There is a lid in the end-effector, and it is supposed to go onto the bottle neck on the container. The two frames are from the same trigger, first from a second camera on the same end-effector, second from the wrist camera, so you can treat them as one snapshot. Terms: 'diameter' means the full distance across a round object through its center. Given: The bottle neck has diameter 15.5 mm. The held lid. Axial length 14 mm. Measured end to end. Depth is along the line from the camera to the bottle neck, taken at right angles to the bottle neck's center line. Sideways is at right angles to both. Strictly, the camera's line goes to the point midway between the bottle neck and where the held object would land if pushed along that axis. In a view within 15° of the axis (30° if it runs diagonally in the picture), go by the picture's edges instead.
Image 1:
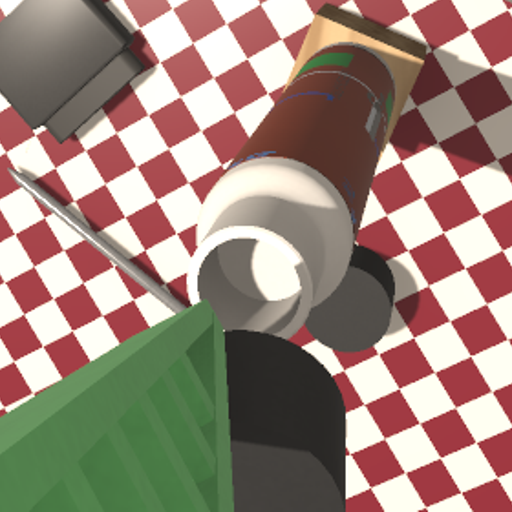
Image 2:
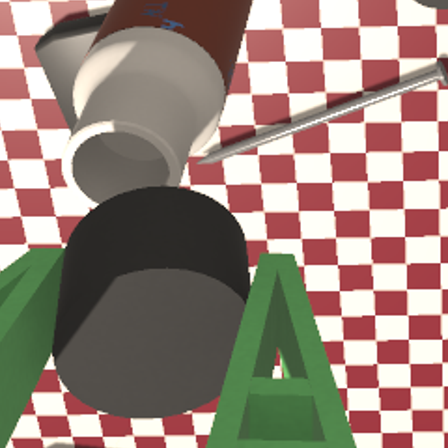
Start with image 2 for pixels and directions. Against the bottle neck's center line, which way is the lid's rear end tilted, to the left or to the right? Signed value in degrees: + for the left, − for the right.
-11

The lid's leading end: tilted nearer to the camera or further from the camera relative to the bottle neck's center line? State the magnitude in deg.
Further, 5°

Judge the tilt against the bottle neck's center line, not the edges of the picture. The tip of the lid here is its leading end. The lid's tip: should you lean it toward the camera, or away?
toward

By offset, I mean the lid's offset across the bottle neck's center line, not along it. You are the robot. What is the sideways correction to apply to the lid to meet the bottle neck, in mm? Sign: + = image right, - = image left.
-8 mm
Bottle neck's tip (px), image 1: (248, 288)
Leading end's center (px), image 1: (247, 411)
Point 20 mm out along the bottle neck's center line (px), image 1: (207, 371)
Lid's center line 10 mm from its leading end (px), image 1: (237, 483)
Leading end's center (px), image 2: (156, 257)
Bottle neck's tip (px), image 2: (120, 171)
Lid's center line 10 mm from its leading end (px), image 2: (156, 321)
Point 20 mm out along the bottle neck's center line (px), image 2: (76, 285)
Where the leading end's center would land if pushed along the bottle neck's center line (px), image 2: (180, 178)
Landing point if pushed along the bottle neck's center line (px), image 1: (272, 347)

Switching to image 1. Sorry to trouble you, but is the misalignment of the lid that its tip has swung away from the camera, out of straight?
No

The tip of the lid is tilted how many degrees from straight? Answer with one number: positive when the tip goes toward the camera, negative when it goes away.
+7°
